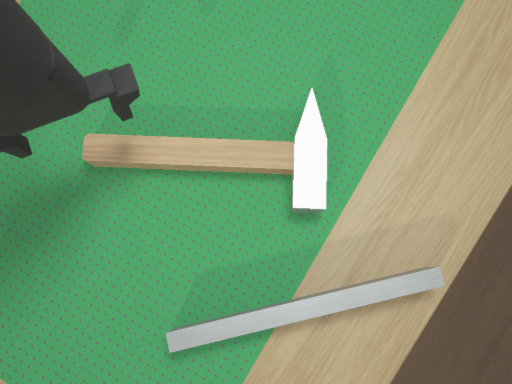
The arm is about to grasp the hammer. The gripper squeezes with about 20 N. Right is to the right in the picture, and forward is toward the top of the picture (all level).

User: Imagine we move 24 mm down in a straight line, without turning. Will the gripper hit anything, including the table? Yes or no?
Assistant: No
